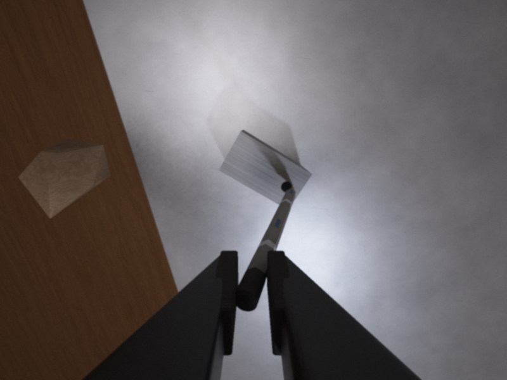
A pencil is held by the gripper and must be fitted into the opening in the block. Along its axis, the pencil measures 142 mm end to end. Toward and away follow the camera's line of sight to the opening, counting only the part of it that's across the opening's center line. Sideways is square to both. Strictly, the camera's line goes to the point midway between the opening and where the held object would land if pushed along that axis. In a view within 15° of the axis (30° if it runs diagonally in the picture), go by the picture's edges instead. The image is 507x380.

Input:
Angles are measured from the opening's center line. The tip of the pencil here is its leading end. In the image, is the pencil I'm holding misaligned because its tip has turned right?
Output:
Yes
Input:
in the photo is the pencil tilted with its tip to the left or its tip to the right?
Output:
right
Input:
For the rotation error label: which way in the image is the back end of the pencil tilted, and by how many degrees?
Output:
Left, 14°
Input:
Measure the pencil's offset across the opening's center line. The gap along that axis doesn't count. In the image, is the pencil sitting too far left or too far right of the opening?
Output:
Right
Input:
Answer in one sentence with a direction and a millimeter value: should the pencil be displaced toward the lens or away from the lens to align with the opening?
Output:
It should be displaced 3.2 mm toward the lens.
